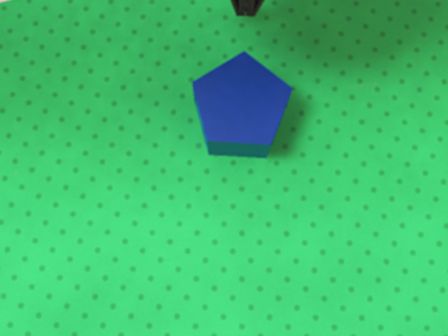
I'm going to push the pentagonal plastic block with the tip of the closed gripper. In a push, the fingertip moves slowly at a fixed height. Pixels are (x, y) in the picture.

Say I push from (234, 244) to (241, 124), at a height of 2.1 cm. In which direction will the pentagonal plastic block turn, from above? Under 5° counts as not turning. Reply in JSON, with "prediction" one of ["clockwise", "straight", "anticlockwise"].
{"prediction": "straight"}
